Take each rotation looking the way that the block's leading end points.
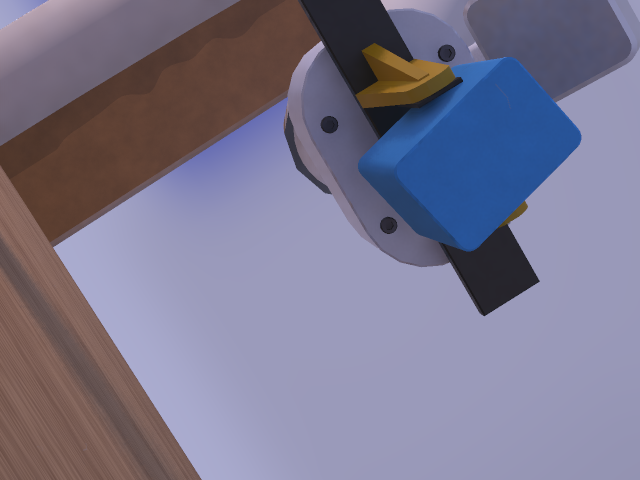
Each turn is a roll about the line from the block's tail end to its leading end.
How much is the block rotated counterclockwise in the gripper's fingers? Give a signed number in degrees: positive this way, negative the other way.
-13
